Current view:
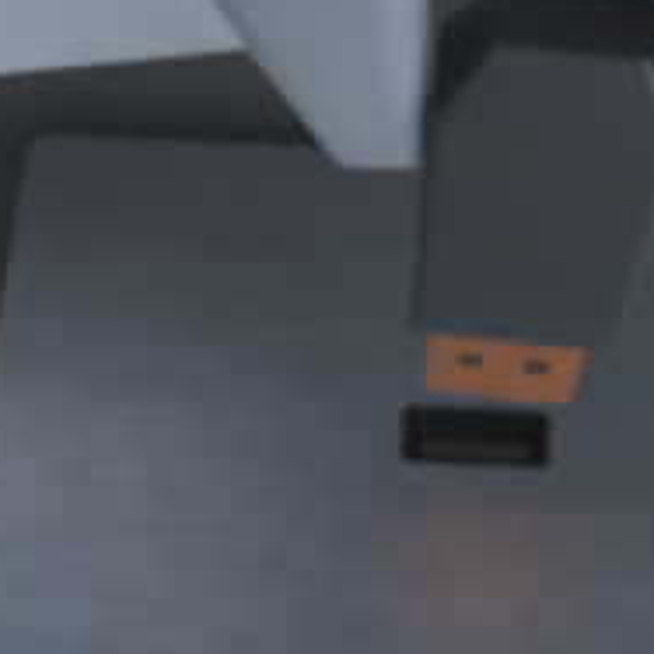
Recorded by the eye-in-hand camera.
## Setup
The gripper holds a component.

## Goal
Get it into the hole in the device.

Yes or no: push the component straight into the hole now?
No. Tilt the component's back end 2.4 deg left and 2.5 deg away from the camera, pivoting on its tip. Twist it 2.4 deg counterclockwise, as seen from its back end. Move the component 1.3 mm left and 1.5 mm away from the camera. Then push it straight in.
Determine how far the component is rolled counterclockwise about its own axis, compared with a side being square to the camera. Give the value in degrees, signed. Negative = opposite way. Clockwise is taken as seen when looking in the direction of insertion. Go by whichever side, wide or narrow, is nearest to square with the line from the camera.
7.0
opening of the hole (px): (475, 436)
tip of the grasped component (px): (498, 374)
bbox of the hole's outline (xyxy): [404, 409, 545, 464]
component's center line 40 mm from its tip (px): (566, 60)
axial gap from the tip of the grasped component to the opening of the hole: 13.2 mm
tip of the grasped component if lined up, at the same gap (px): (484, 357)
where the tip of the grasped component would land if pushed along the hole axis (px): (487, 452)
